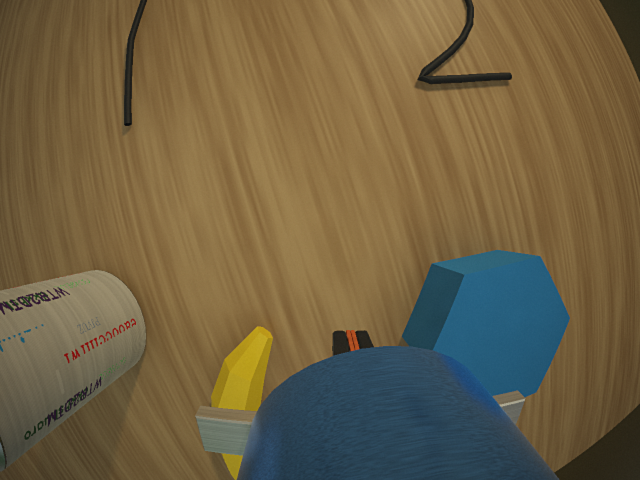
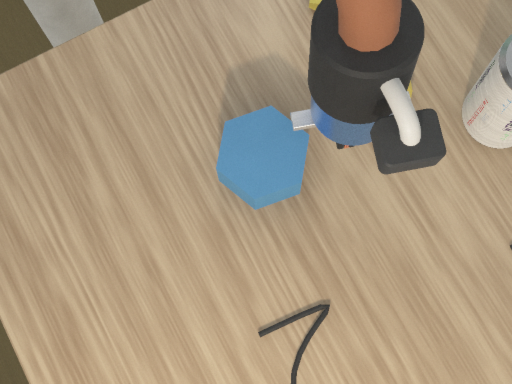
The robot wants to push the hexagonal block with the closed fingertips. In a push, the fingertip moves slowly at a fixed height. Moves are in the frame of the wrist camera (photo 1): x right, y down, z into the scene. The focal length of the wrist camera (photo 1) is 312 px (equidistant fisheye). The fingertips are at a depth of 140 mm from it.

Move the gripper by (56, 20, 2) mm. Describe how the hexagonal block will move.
It slides, and turns counterclockwise by about 25° (seen from above).

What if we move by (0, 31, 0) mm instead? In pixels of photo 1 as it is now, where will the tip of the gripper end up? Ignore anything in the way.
(348, 398)

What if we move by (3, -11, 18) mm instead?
(353, 310)

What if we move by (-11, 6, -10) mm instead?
(325, 360)

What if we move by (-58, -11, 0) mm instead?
(226, 317)

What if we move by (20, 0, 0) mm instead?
(390, 339)
